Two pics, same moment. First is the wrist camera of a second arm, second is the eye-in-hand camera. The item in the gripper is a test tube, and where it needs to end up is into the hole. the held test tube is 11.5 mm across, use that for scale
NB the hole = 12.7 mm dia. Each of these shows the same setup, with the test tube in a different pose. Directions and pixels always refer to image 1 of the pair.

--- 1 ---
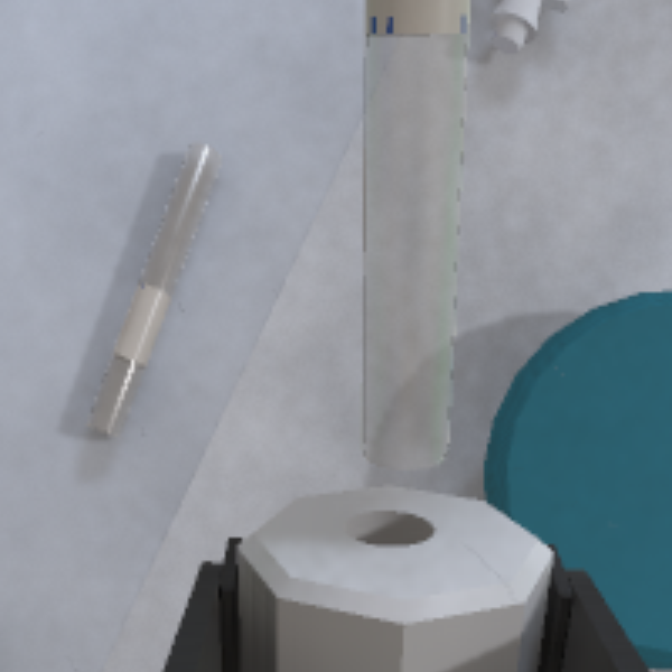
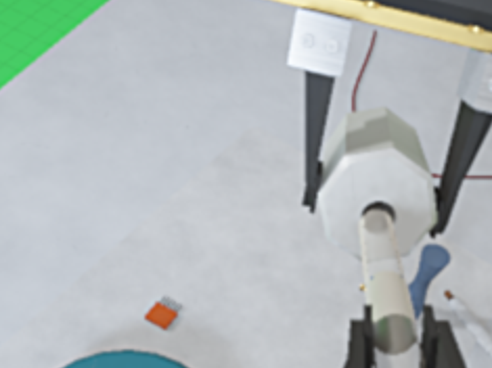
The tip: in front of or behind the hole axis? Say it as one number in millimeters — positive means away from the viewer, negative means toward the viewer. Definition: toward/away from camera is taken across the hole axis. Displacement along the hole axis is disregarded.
-1.0
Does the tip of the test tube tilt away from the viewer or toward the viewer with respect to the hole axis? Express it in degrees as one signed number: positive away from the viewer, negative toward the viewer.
1
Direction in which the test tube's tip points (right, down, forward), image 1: [0.01, 0.89, 0.46]
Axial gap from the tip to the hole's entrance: 10.8 mm

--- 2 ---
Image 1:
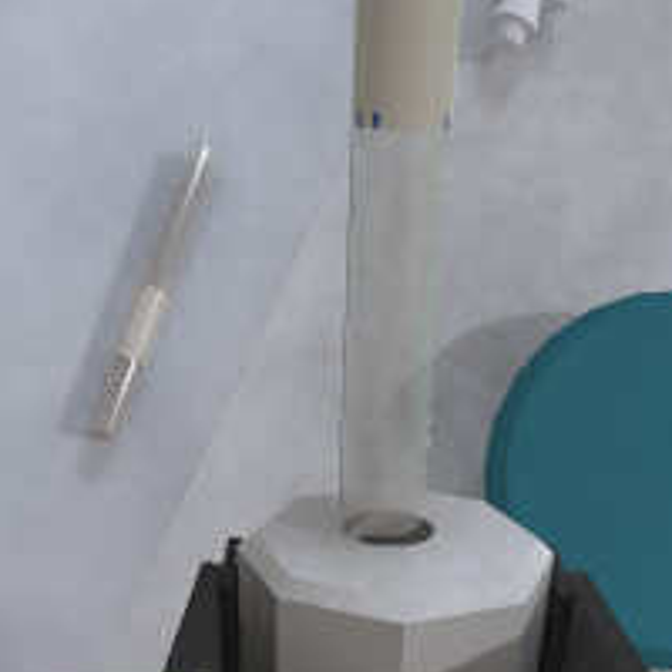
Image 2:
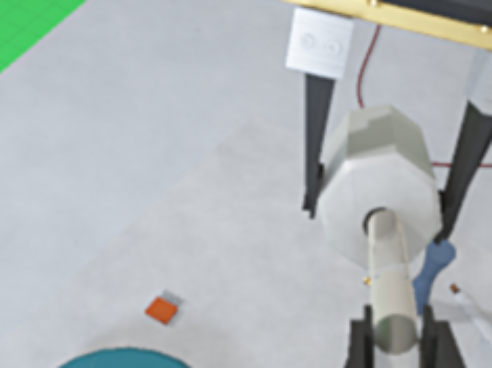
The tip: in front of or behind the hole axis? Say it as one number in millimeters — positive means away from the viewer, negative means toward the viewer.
-1.0
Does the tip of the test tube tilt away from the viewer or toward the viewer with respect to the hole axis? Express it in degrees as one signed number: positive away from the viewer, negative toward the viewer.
2
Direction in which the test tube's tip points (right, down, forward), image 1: [-0.02, 0.88, 0.48]
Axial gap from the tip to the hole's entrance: 1.5 mm

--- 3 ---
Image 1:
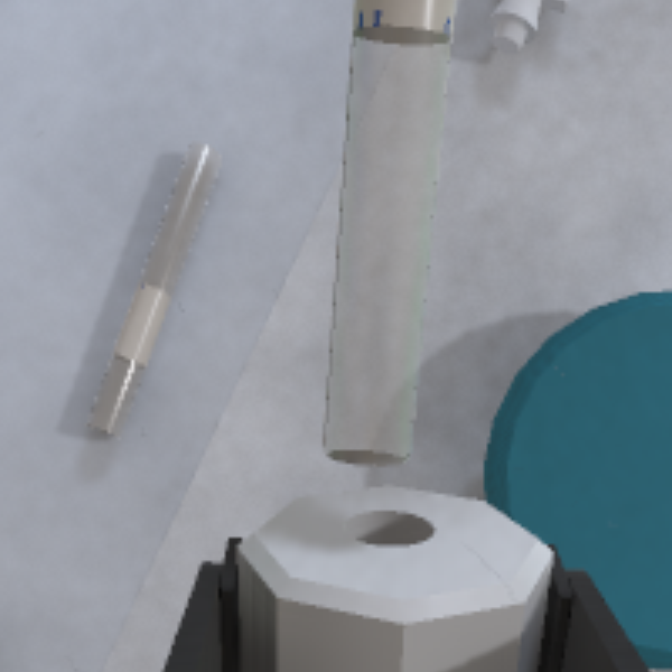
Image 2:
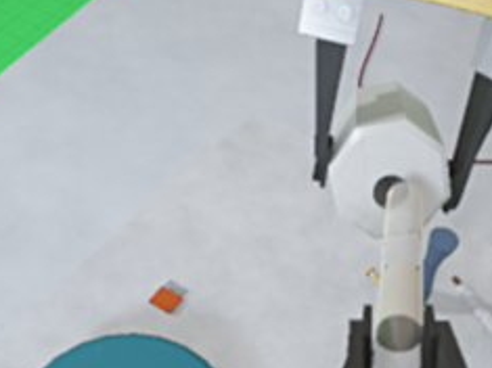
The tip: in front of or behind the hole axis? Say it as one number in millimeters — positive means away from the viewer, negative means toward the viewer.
-3.2
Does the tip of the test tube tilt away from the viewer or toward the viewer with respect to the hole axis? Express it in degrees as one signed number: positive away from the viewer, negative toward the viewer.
-8
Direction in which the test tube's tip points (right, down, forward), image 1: [-0.07, 0.94, 0.33]
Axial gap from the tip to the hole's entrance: 11.2 mm

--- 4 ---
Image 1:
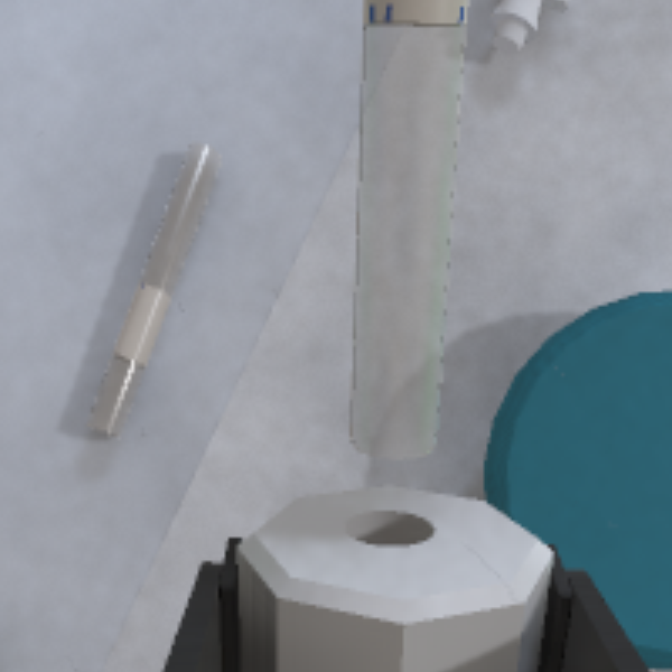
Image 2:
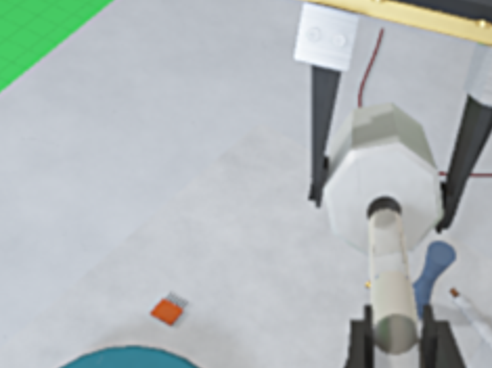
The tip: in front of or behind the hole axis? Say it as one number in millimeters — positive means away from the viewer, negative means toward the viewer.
0.0
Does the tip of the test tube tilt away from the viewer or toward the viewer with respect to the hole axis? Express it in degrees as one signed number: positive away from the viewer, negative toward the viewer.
0
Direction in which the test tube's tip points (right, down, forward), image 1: [-0.02, 0.89, 0.46]
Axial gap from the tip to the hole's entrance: 11.7 mm
